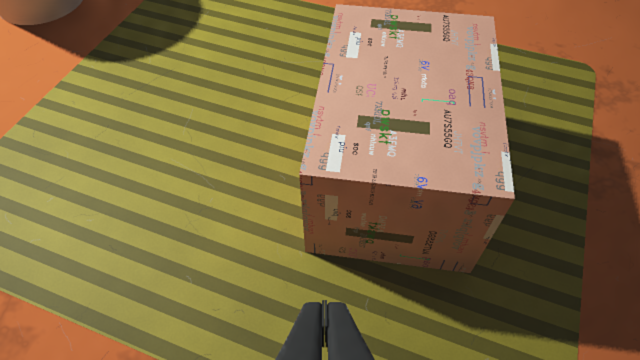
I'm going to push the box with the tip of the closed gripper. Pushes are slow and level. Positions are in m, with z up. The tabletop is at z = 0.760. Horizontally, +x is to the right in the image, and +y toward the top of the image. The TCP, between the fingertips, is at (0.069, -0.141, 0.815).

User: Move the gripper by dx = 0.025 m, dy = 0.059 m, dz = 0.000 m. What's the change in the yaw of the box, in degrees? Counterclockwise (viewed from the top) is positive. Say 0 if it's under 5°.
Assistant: 0

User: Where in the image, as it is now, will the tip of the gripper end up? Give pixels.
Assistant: (386, 165)
